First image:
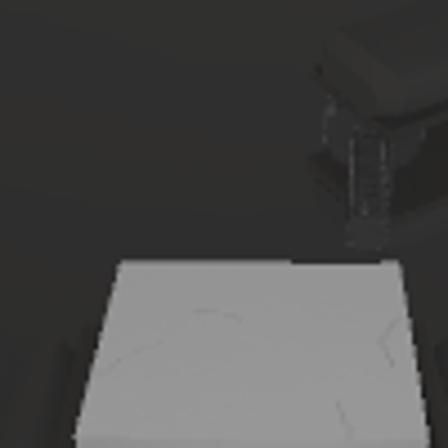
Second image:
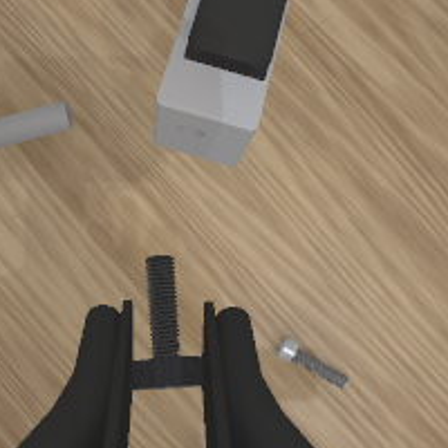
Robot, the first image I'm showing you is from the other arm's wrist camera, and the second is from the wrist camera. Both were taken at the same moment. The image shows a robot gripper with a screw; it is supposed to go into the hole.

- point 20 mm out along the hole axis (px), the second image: (162, 231)
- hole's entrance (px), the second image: (191, 131)
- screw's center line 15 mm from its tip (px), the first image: (372, 147)

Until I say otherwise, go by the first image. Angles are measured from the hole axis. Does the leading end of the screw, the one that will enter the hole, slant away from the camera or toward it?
away

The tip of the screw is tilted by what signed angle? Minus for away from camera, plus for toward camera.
-18.9°
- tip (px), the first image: (366, 236)
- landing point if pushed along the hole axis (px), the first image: (381, 358)
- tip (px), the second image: (159, 258)
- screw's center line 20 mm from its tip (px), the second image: (168, 378)
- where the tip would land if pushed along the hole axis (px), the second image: (200, 117)
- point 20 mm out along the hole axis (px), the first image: (290, 269)
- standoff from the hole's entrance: 26.1 mm
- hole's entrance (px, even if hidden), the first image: (290, 368)
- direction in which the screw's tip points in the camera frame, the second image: [-0.08, -0.93, 0.36]
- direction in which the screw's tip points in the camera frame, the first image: [-0.08, 0.58, -0.81]

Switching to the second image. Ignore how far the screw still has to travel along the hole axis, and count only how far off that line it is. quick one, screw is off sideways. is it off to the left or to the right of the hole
to the right

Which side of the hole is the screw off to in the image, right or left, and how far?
Right, 0.9 mm
